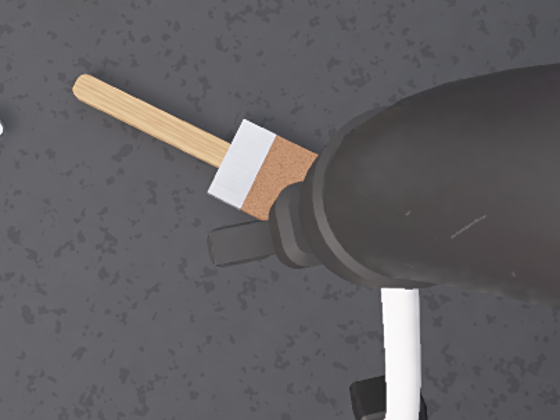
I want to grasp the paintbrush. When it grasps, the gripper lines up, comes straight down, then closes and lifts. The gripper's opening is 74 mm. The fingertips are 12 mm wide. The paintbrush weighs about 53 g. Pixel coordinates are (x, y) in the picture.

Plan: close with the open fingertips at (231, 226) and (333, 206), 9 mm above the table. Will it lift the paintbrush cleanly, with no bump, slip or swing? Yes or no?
No
